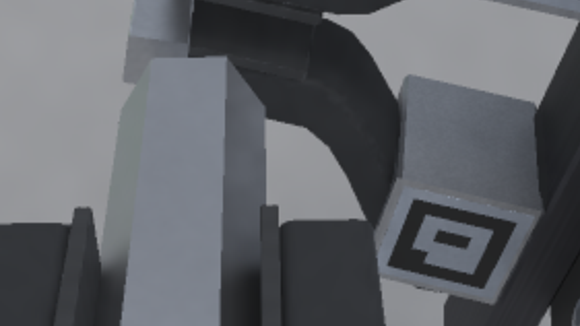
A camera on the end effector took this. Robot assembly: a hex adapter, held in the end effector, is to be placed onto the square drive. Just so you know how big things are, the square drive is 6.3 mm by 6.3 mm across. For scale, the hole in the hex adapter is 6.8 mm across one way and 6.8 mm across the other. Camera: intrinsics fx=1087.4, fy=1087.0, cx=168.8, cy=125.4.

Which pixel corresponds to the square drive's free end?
[155, 63]
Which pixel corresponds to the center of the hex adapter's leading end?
[192, 106]
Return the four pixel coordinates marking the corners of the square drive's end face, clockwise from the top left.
[128, 35], [189, 44], [181, 90], [122, 82]
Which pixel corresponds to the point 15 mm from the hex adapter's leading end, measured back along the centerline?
[185, 212]
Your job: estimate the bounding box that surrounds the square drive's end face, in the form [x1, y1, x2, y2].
[122, 35, 189, 90]
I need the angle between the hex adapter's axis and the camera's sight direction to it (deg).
38
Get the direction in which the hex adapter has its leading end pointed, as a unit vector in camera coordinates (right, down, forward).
[0.06, -0.63, 0.77]
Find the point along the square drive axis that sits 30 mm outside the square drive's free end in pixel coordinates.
[127, 289]
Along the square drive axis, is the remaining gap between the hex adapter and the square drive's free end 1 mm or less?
no
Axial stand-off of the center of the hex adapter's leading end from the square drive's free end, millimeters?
7.0 mm
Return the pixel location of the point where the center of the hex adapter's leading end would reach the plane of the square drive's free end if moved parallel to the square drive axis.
[196, 61]
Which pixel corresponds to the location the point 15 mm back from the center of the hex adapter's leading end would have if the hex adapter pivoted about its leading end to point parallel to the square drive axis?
[183, 217]
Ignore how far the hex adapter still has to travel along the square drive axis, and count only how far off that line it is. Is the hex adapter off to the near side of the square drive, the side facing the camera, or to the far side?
near
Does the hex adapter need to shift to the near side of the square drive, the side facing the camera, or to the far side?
far
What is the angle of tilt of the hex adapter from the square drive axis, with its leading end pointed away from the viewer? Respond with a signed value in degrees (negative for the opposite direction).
+3
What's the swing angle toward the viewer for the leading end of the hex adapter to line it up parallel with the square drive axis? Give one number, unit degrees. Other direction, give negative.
+3
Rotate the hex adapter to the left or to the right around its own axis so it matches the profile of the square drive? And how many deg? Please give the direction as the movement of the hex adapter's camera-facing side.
19° left
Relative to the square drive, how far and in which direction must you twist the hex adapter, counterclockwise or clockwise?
Twist it 19° counterclockwise.
